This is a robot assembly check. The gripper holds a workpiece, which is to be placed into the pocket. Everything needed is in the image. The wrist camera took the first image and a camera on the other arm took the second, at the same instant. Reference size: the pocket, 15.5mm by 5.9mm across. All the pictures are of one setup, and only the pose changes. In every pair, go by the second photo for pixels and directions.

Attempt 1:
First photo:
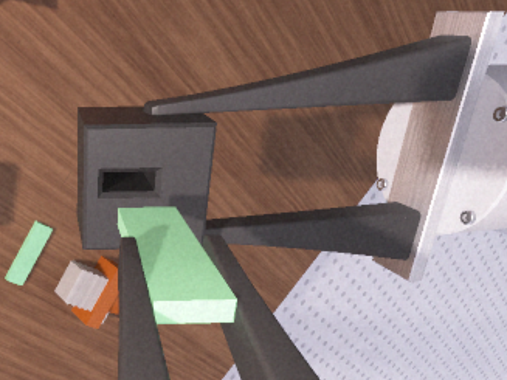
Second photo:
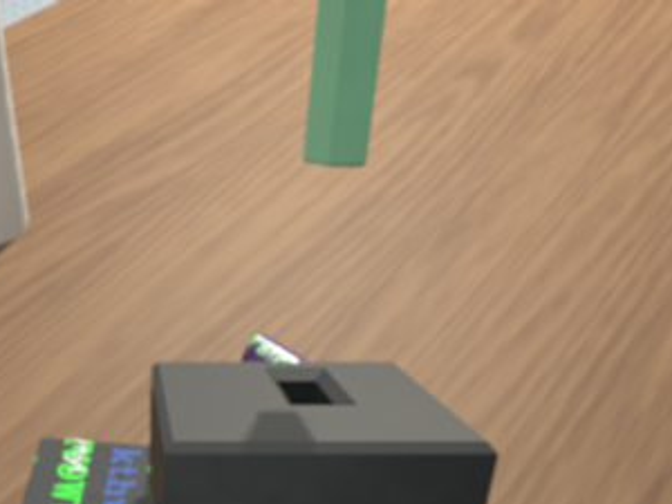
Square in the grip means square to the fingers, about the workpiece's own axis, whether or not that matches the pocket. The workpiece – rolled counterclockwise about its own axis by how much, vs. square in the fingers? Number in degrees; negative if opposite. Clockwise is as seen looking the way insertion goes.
0

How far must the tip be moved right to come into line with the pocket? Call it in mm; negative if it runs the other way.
0

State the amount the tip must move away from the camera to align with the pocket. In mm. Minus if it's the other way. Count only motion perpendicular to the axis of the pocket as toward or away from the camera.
0

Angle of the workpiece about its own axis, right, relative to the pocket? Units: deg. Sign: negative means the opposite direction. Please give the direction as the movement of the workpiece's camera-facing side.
0

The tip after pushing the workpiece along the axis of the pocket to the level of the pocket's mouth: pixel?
(307, 384)

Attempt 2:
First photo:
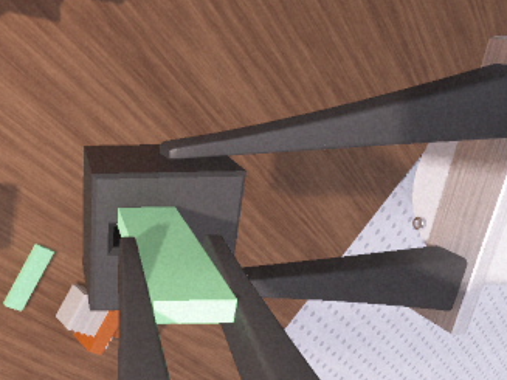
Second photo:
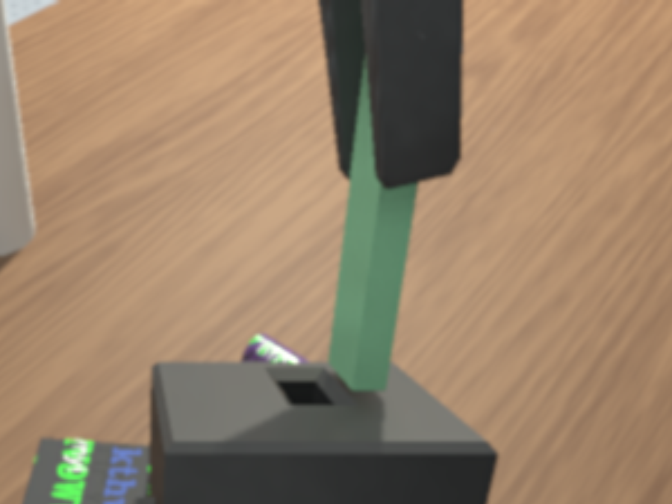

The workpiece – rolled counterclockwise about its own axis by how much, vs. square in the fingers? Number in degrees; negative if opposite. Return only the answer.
0

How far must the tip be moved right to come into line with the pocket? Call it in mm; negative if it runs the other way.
-6

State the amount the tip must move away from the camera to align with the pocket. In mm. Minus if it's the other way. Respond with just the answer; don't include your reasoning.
-2

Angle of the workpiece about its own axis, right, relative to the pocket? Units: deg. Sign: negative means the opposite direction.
0

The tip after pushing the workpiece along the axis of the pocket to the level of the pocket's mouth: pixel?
(354, 384)

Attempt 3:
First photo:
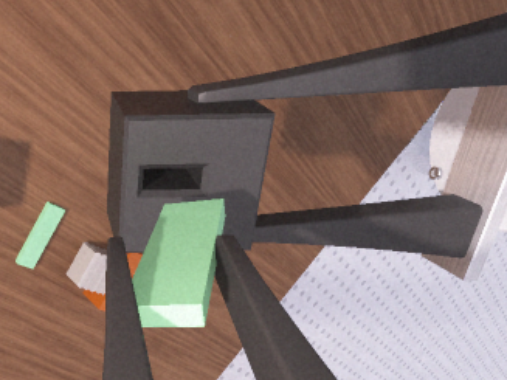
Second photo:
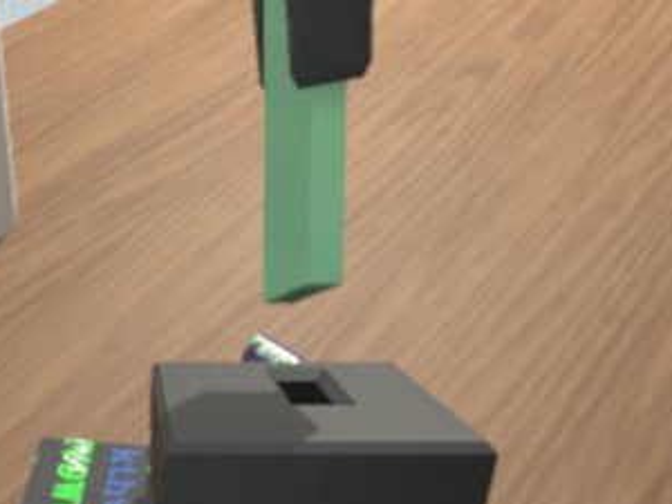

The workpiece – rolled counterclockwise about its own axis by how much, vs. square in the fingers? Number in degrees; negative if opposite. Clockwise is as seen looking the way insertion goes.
13

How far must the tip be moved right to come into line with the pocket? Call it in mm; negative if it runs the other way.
2

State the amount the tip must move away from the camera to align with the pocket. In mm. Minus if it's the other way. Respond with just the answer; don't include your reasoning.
3

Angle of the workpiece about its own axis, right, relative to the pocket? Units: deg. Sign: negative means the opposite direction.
13

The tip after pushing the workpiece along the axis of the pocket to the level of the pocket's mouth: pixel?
(291, 390)
